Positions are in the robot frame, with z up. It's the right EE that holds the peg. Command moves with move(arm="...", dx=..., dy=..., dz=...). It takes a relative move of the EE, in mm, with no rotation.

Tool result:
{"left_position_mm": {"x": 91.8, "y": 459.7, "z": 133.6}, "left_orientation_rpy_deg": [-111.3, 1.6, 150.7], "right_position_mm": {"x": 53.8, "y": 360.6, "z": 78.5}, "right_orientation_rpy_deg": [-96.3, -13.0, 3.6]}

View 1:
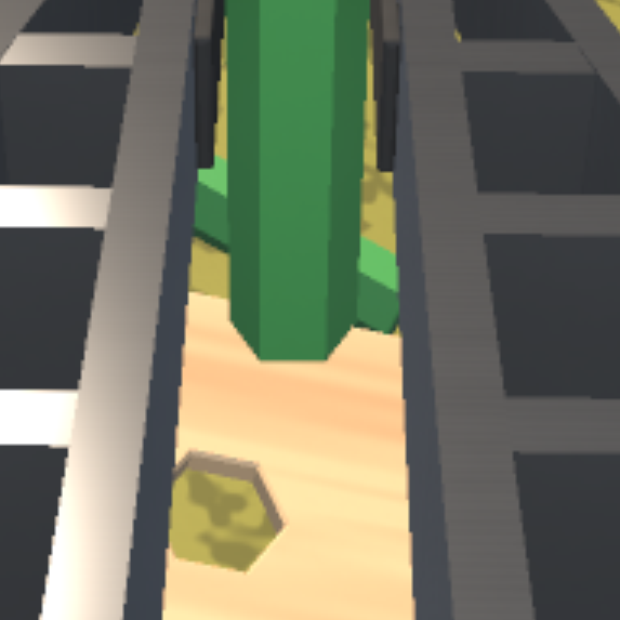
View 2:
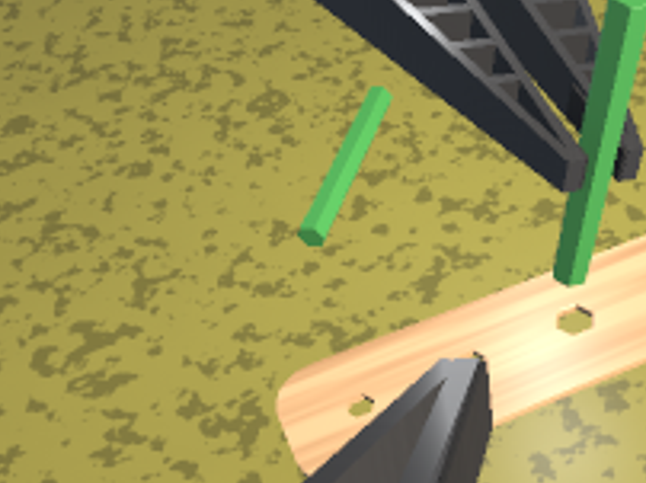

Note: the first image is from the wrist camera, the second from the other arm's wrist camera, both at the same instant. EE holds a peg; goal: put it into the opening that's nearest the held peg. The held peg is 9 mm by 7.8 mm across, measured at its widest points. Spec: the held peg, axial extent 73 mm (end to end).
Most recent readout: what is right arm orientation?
[-96.3, -13.0, 3.6]

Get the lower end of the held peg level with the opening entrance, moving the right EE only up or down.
move(arm="right", dx=0.0, dy=0.0, dz=-18.9)
